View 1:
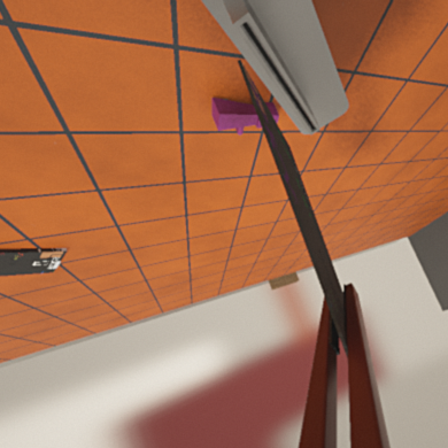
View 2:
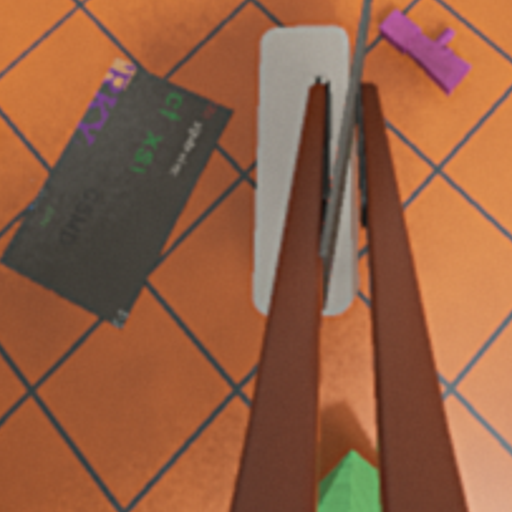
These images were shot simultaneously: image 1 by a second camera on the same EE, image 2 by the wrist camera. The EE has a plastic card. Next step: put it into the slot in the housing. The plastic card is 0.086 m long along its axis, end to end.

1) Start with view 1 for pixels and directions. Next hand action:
Tilt the plastic card's rear end 4° right and 10° to the near side, pivoting on its leading end. Twist it 10° counterclockwise, as seen from its rear end. Move the plastic card 9.2 mm right and 7.5 mm to the far side. Then guide it straight in.
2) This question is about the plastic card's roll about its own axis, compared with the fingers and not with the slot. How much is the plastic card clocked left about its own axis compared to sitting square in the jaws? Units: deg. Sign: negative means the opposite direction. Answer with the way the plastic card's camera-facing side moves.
-10
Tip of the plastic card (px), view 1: (271, 115)
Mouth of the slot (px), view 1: (288, 91)
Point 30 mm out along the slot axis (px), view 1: (320, 160)
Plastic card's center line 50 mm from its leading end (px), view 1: (321, 254)
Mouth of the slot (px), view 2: (317, 170)
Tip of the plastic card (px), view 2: (341, 199)
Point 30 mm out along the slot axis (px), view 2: (302, 155)
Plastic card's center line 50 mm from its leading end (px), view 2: (348, 135)
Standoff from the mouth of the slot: 11.9 mm
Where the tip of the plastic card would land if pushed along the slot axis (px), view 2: (345, 202)
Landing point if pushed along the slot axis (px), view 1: (258, 86)
